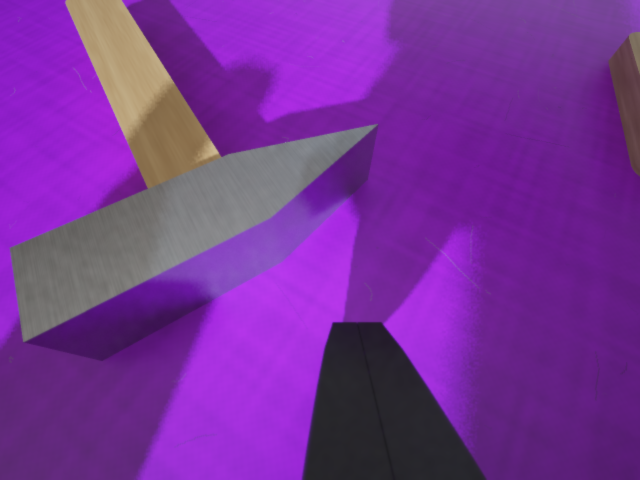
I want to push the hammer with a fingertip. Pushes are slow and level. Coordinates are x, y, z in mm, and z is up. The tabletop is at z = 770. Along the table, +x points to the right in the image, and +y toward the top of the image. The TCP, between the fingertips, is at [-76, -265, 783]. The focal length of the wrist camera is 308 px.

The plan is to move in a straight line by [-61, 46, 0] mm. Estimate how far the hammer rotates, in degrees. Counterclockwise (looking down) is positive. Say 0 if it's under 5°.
0

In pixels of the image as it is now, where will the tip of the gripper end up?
[186, 214]

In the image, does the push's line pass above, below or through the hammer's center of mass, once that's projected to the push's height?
Through it

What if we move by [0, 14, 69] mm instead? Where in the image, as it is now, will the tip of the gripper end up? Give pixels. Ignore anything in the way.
[401, 120]

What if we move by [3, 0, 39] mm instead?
[391, 301]
